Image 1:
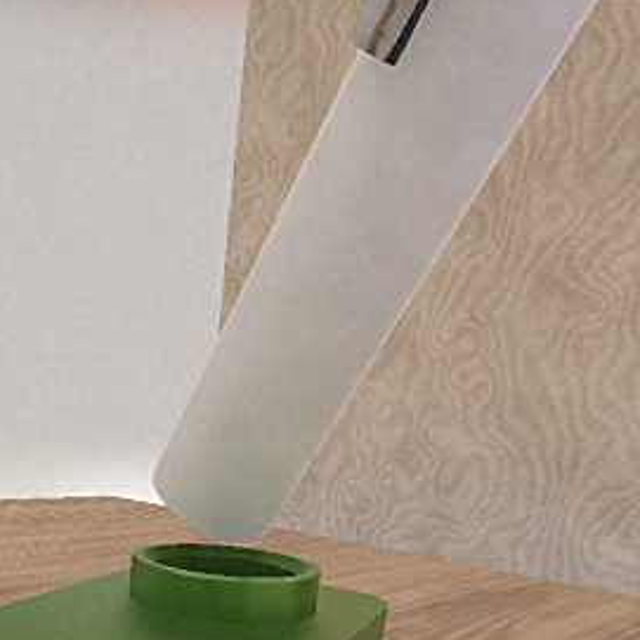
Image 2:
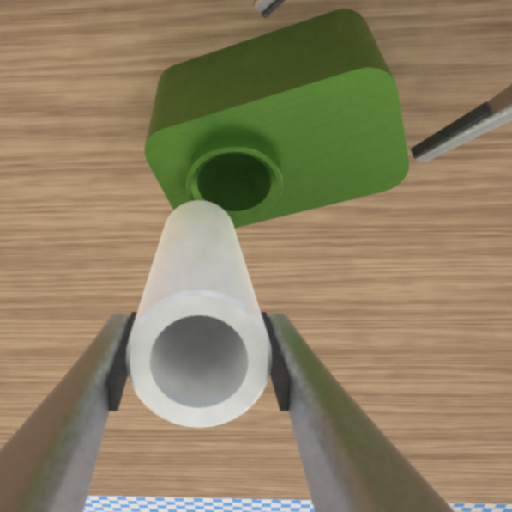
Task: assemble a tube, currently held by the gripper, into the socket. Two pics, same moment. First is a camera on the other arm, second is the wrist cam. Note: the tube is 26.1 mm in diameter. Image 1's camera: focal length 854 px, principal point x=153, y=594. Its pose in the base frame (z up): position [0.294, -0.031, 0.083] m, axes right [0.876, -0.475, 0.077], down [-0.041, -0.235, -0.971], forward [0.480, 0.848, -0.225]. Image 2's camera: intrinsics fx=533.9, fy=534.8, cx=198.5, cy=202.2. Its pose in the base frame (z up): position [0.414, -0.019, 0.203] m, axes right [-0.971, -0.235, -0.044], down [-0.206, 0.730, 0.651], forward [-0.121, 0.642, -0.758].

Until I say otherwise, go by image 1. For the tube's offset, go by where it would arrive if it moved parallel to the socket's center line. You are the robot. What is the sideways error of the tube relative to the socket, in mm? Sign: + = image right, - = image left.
-3.8 mm

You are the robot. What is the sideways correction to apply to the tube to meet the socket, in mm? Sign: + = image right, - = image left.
+3.8 mm

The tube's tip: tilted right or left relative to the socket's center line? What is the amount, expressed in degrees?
left, 20.9°

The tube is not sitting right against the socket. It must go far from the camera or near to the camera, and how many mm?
Near to the camera, by 20.0 mm.

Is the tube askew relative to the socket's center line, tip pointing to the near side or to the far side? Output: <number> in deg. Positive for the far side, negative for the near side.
24.2

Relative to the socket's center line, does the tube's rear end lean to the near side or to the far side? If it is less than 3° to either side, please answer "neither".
near side

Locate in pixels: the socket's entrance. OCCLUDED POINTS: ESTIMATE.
x=225, y=559

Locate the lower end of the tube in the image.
x=211, y=499

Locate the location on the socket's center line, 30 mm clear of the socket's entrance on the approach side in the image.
x=242, y=390

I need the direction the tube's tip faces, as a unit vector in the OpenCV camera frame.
[-0.39, 0.71, 0.59]

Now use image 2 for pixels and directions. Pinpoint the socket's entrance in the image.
x=234, y=187

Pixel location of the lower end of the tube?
x=198, y=235

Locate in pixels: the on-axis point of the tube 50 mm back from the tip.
x=198, y=277

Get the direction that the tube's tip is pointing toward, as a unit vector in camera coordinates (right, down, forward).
[0.00, -0.16, 0.99]

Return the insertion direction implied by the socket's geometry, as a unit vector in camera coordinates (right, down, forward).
[0.04, -0.65, 0.76]

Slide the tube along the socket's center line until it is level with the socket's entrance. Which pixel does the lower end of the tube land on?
x=199, y=220

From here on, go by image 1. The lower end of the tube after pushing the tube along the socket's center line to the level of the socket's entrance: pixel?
x=207, y=540
